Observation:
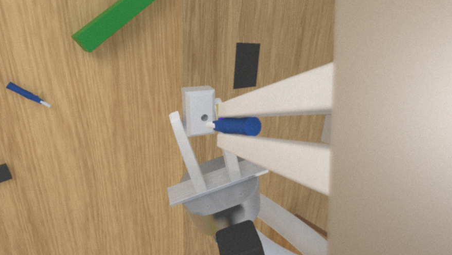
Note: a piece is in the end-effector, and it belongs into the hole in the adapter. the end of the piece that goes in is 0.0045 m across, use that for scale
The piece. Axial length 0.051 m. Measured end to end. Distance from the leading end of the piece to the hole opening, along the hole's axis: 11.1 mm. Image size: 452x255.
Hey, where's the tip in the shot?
(208, 125)
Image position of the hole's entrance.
(204, 117)
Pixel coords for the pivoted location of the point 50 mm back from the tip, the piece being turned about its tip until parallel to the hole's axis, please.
(239, 162)
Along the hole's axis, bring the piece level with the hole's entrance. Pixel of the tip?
(204, 119)
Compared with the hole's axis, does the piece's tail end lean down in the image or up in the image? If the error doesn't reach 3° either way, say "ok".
up
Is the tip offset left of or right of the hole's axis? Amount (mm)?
left, 0.2 mm
